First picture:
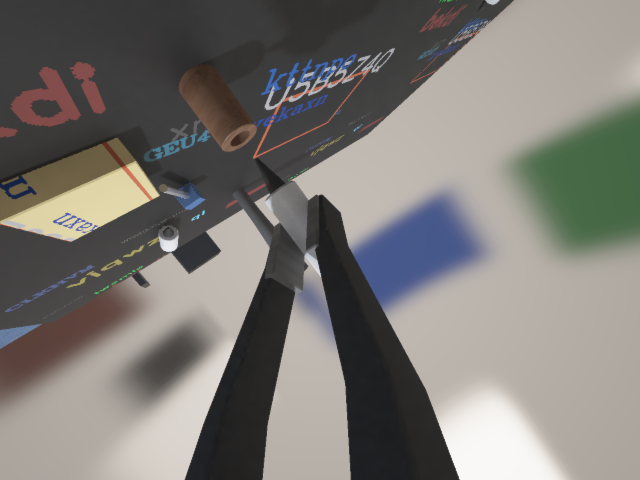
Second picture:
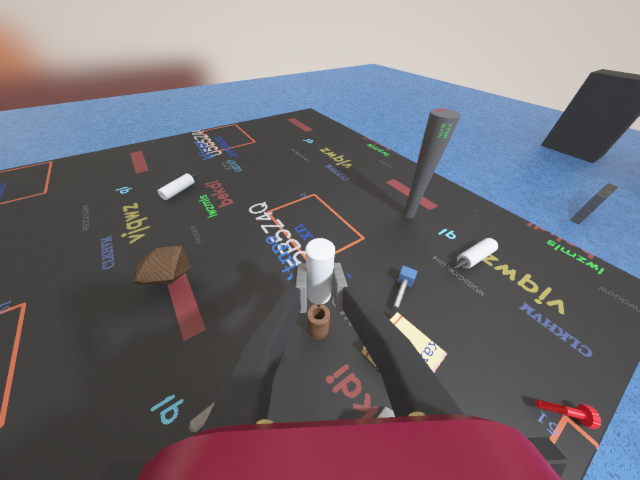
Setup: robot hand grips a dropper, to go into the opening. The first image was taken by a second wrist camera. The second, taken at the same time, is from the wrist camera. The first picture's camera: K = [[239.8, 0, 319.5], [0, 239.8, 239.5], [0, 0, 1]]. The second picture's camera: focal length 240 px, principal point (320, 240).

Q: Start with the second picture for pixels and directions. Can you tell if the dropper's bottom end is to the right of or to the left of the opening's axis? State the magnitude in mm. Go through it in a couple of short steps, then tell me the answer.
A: Tip at (318, 306), opening at (318, 313)
Gap along the axis ≈ 11.7 mm
Pushed straight in, it lands at (318, 313)
Its miss has a component of 0.2 px to the left
Scale that way ≈ 1.16 px/mm
Offset = 0.2 / 1.16 = 0.2 mm
Answer: Left, 0.2 mm

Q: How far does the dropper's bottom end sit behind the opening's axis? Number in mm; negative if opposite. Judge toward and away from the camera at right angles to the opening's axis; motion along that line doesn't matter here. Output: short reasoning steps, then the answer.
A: The second picture: tip at (318, 306), opening at (318, 313)
The first picture: tip at (256, 159), opening at (240, 138)
Let g be the gap along the axis, d the offset away from the second picture's camera, and s the offset to the right in the second picture
s ≈ -0.2 mm
In the second picture it looks 5.6 mm out along the axis: 0.46 g + 0.89 d = 5.6
In the first picture it looks 11.0 mm out along the axis: 0.93 g + 0.33 d + 0.15 s = 11.0
Solving: g = 11.8 mm, d = 0.2 mm
Answer: +0.2
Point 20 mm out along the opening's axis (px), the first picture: (266, 173)
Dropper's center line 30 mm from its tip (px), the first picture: (293, 210)
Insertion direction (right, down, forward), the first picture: [-0.59, -0.80, -0.12]
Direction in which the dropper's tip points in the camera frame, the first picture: [-0.59, -0.80, -0.12]
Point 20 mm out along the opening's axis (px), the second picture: (319, 301)
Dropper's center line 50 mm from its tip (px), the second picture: (319, 269)
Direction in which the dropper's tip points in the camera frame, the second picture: [-0.02, 0.70, 0.71]
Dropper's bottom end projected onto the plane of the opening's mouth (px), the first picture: (240, 138)

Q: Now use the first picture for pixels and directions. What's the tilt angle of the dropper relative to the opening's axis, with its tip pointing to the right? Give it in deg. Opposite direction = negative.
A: 0
